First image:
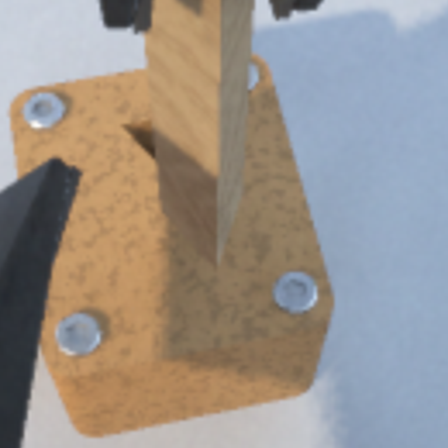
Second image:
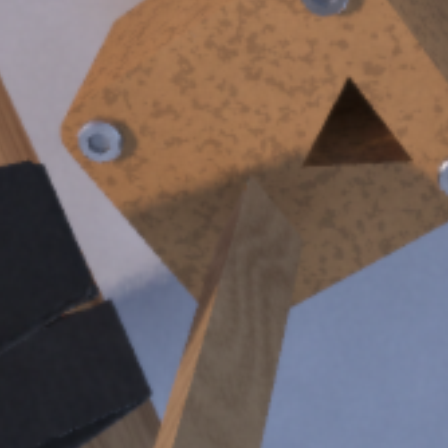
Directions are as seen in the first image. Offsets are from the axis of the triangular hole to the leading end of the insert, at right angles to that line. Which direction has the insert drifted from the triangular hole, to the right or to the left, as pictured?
It has drifted to the right.

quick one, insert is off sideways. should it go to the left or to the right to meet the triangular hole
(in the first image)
to the left

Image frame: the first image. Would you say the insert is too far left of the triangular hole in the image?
No

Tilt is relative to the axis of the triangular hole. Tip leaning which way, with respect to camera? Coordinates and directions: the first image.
Away from the camera.

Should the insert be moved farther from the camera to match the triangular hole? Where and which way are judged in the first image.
Yes
